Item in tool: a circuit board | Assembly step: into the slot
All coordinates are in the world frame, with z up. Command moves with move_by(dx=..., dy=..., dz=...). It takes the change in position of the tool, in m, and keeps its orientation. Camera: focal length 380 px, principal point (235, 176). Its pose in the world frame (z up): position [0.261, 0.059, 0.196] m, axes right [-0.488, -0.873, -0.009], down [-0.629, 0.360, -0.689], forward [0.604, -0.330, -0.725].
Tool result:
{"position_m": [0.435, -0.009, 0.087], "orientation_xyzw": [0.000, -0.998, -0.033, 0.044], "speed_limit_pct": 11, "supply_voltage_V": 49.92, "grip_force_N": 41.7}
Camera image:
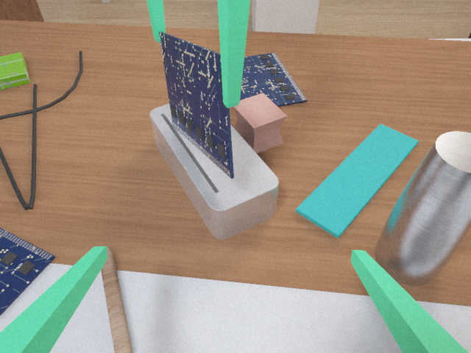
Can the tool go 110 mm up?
move_by(dx=0.000, dy=0.000, dz=0.110)
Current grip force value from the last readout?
41.7 N
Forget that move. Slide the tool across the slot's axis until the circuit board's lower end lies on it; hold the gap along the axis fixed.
move_by(dx=0.016, dy=0.002, dz=0.000)
